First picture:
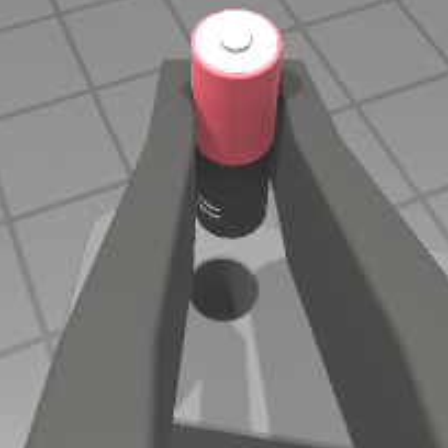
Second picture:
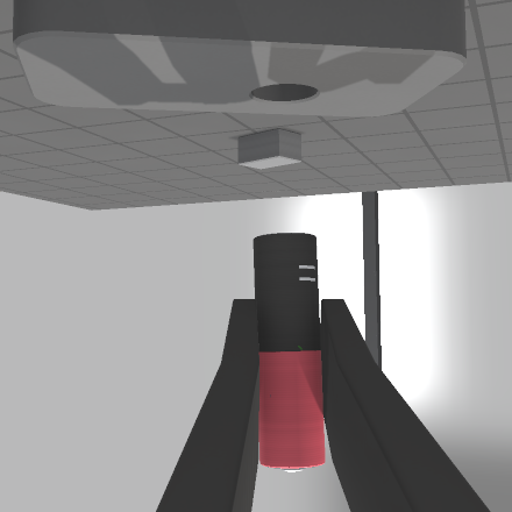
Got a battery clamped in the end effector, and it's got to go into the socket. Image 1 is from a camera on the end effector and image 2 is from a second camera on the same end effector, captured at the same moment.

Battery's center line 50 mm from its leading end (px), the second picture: [292, 463]

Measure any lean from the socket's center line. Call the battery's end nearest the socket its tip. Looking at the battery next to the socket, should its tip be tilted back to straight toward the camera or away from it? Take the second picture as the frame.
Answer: Its tip should be tilted back toward the camera.
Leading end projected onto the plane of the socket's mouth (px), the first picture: [225, 291]
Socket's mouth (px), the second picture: [284, 94]
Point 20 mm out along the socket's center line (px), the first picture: [225, 239]
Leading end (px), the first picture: [230, 207]
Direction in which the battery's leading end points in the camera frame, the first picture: [0.03, 0.68, 0.73]

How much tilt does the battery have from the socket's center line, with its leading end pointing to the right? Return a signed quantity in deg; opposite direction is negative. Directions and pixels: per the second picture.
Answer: -1.2
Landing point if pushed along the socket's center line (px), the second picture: [282, 93]
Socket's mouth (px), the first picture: [222, 287]

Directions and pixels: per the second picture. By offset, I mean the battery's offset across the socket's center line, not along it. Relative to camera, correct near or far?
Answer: Far

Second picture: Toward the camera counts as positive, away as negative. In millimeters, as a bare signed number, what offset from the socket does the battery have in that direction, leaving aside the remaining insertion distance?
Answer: 0.8
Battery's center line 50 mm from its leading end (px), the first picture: [236, 41]
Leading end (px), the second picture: [284, 236]
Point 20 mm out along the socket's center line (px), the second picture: [285, 180]
